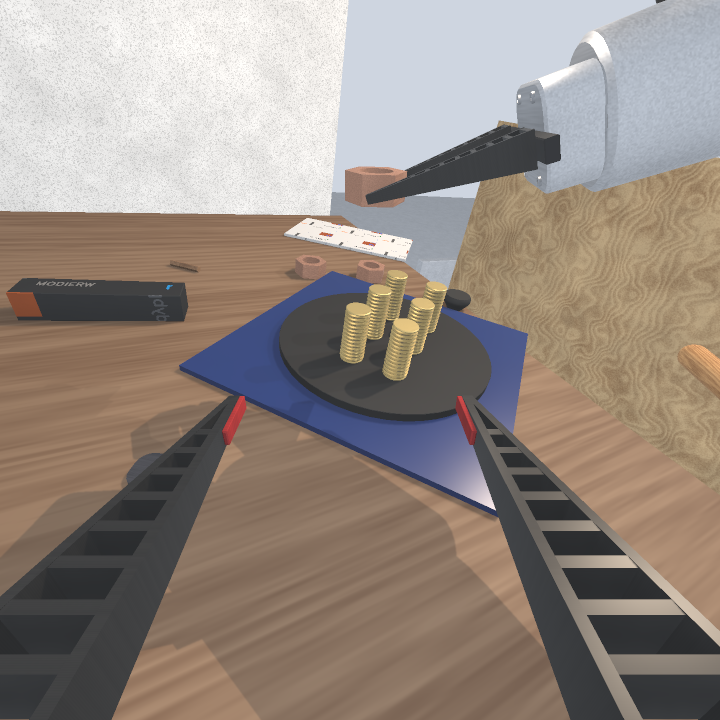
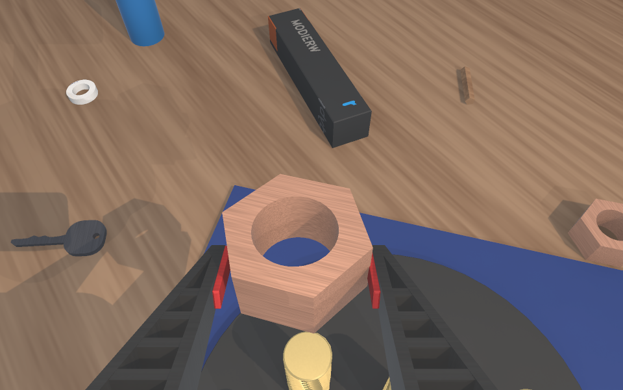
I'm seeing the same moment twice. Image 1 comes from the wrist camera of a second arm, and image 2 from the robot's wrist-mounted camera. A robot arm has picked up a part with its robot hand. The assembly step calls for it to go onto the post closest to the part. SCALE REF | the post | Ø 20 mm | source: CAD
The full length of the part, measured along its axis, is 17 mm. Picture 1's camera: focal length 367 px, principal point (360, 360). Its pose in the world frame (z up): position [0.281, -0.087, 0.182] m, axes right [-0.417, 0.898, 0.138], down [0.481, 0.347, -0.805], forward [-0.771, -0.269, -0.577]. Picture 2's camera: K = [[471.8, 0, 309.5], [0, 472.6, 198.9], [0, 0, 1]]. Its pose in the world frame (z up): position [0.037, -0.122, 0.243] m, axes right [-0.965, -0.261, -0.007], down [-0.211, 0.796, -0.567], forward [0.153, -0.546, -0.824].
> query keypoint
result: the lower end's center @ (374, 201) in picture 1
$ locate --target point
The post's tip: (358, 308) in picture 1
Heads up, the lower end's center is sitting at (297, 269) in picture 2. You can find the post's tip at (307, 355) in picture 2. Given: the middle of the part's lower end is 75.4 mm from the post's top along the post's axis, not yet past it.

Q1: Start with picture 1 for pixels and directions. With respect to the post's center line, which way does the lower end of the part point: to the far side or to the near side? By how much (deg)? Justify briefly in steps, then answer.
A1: If it were straight, the part would be seen about 78° from end-on
It's seen about 78° from end-on
Its rear end leans 78 - 78 = 0°
=> 0 deg
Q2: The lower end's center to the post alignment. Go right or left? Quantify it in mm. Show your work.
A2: Lower end at (374, 201), post at (358, 308)
Gap along the axis ≈ 75.4 mm
Pushed straight on, it lands at (358, 309)
Its miss has a component of 0.4 px left
Scale that way ≈ 1.36 px/mm
Offset = 0.4 / 1.36 = 0.3 mm
=> right, 0.3 mm
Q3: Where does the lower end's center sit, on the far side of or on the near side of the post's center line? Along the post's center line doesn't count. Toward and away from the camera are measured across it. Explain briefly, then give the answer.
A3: Picture 1: lower end at (374, 201), post at (358, 308)
Picture 2: lower end at (297, 269), post at (307, 355)
Let g be the gap along the axis, d the offset away from picture 1's camera, and s the offset to the right in picture 1
s ≈ -0.3 mm
In picture 1 it looks 66.2 mm out along the axis: 0.89 g + 0.46 d = 66.2
In picture 2 it looks -1.8 mm across the axis (right is positive): 1.0 d + 0.06 s = -1.8
Solving: g = 75.3 mm, d = -1.8 mm
=> near side
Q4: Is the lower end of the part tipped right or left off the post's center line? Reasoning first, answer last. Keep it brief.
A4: Lower end at (374, 201)
10 mm back along its center line: (375, 183)
If it were straight, that would be at (377, 183)
The difference has a component of 1.9 px left
At about 1.66 px/mm, that's 1.9 / 1.66 = 1.1 mm
Its rear end leans asin(1.1 / 10) = 6° that way, so its lower end points right
=> right
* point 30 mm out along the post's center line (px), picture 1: (364, 269)
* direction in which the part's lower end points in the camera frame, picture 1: [-0.03, 0.82, 0.57]
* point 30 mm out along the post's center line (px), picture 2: (306, 328)
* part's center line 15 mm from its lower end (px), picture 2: (295, 234)
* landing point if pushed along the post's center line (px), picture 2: (303, 354)
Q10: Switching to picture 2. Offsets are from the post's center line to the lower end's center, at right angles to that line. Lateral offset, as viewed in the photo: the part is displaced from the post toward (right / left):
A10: Left
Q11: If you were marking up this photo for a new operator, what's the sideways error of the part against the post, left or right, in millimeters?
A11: Left, 1.8 mm
